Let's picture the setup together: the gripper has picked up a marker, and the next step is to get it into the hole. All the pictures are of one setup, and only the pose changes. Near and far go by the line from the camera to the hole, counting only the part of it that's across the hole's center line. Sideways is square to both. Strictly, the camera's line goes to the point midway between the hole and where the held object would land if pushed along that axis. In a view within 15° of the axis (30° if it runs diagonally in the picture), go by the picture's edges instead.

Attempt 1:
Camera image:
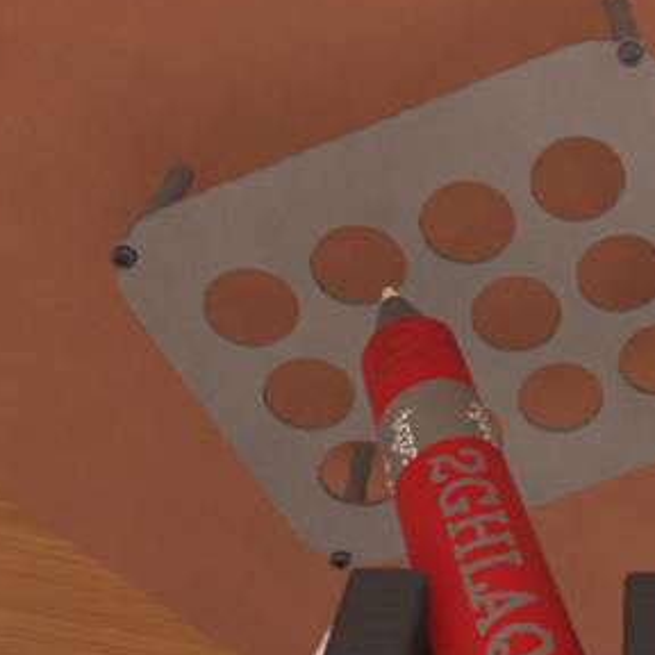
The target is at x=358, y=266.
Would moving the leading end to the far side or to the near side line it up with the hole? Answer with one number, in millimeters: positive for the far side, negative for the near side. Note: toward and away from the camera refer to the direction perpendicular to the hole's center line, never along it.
-1

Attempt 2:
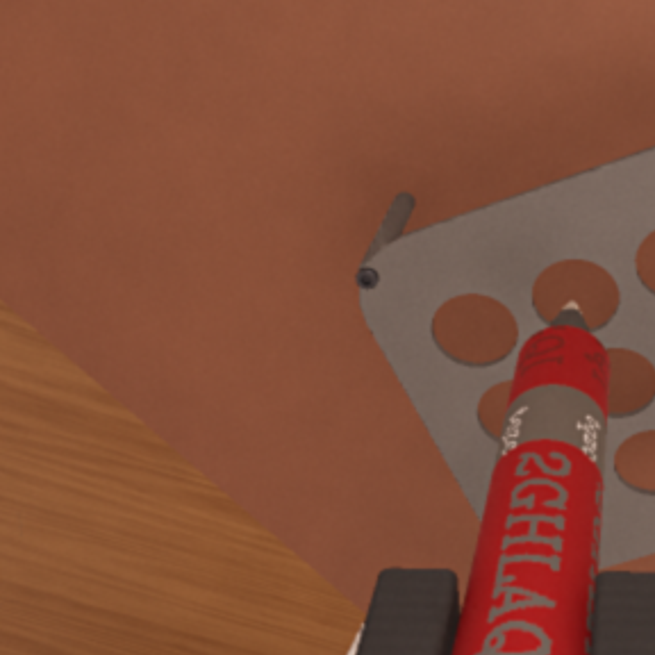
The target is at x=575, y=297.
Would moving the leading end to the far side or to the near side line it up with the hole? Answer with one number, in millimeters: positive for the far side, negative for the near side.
3
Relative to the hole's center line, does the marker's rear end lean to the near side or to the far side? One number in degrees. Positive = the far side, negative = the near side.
-4

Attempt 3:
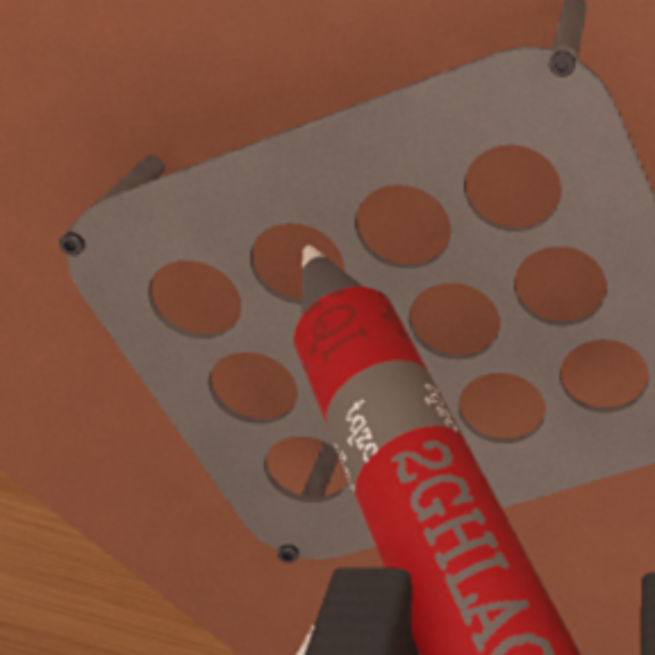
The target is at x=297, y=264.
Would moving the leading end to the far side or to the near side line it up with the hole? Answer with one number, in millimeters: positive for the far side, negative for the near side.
11

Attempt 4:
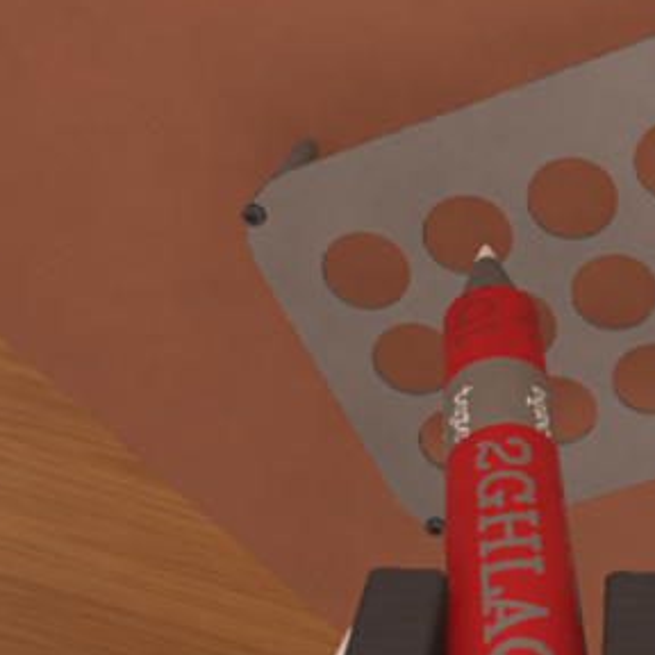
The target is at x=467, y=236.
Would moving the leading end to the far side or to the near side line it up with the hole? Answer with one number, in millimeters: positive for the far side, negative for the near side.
4
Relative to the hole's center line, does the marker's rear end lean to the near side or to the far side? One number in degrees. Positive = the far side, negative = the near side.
3

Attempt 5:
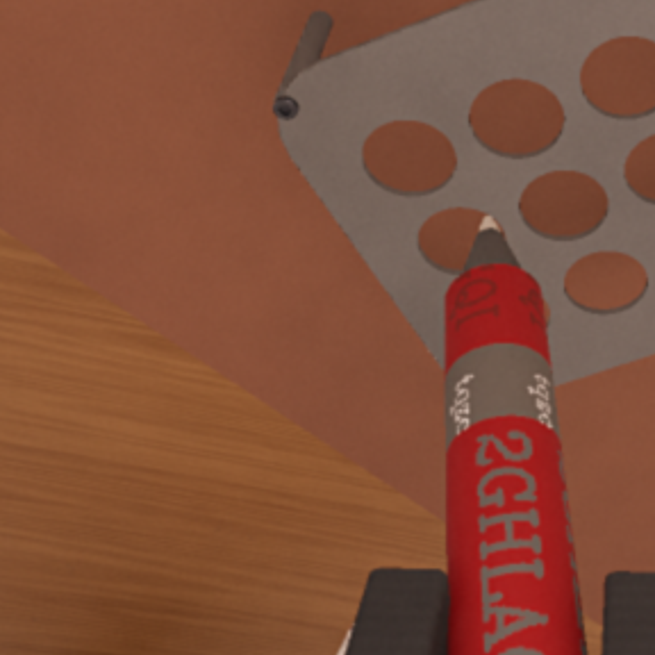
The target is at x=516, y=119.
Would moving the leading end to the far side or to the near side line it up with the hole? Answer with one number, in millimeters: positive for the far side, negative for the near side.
-15

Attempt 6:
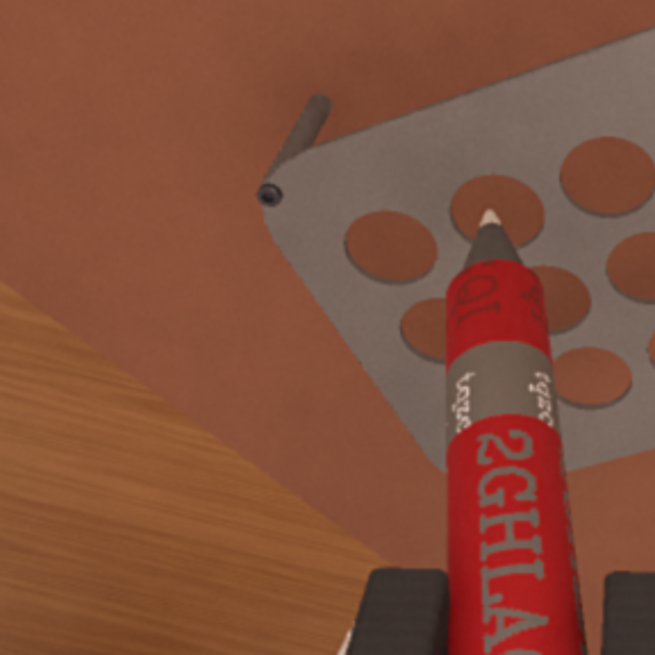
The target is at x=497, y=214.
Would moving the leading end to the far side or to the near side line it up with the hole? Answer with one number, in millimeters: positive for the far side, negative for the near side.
1
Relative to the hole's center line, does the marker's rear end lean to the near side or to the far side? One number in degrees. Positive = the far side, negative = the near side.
2

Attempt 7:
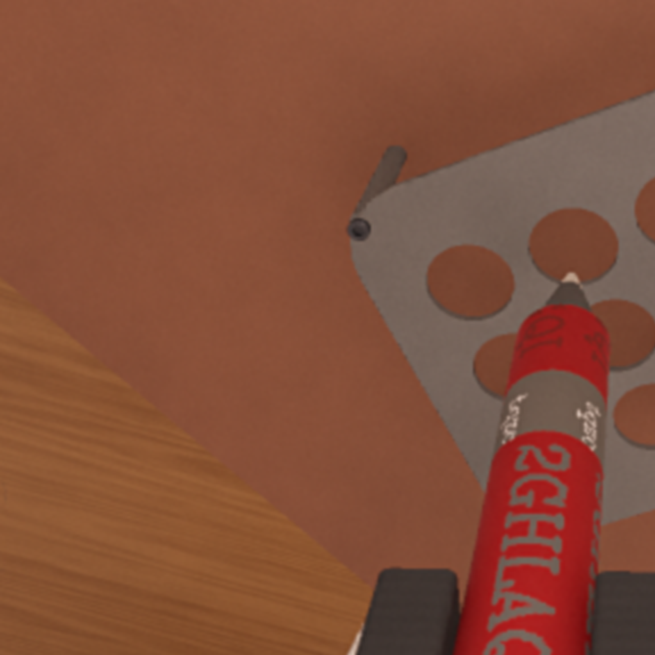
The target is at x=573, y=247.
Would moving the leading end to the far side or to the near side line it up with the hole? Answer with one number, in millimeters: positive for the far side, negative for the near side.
-2
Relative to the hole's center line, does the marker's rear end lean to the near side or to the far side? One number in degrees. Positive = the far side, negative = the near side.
0

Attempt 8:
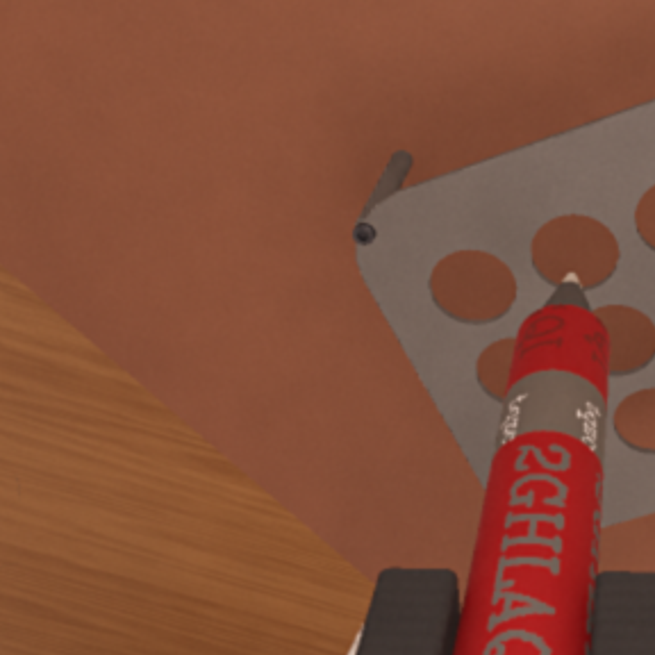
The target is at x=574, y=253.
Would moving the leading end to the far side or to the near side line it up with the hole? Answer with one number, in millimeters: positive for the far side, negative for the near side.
0
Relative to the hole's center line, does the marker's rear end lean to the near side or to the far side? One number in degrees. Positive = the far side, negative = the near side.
0
